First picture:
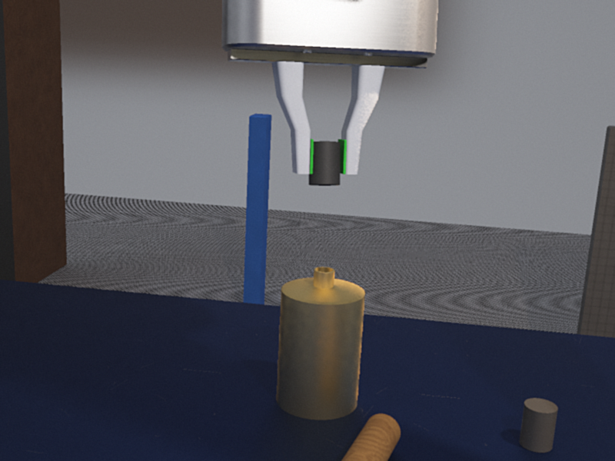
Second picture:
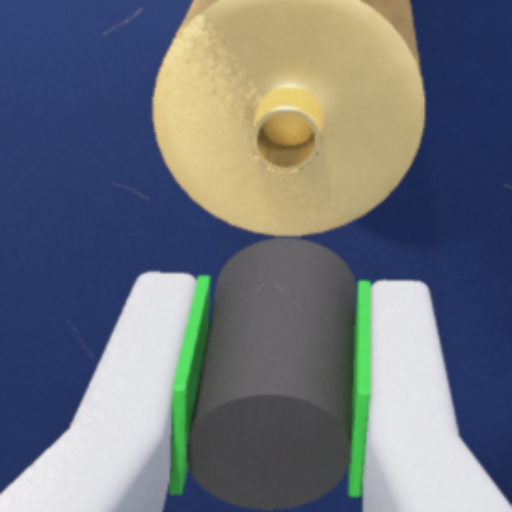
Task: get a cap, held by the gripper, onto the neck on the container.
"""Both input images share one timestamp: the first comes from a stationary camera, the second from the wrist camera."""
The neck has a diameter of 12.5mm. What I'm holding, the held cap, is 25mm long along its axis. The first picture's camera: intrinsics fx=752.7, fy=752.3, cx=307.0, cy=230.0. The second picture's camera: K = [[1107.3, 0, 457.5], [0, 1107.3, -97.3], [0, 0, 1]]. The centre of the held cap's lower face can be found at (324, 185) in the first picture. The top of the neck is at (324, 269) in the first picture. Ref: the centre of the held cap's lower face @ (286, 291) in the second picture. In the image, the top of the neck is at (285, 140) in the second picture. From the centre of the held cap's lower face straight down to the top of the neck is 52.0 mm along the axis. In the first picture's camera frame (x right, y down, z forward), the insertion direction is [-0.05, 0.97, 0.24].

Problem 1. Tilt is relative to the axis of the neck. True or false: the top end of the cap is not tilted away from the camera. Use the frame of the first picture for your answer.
False

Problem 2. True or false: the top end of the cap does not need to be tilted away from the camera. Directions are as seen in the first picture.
True

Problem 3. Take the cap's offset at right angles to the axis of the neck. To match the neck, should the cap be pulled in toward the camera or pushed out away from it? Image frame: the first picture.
Pushed out

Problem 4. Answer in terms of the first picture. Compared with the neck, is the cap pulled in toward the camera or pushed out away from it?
Pulled in

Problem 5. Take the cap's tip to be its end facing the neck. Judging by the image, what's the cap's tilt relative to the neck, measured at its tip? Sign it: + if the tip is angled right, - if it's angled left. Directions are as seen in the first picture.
3°

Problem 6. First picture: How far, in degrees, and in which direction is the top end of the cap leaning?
3° to the left

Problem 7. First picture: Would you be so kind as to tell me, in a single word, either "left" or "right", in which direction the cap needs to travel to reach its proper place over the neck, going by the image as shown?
right
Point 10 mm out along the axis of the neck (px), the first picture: (325, 253)
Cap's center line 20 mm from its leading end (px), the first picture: (324, 150)
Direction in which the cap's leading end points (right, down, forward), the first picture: [0.00, 1.00, 0.02]
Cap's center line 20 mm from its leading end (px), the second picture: (272, 418)
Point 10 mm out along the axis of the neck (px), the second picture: (282, 164)
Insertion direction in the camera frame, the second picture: [-0.09, -0.20, 0.98]
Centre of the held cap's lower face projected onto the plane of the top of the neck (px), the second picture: (305, 132)
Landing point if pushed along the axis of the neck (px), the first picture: (319, 270)

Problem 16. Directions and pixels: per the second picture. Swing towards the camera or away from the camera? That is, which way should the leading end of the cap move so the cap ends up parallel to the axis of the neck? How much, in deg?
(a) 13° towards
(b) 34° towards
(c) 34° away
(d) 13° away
d

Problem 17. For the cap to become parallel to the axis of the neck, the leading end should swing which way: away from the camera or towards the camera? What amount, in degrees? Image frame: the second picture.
Away, 13°
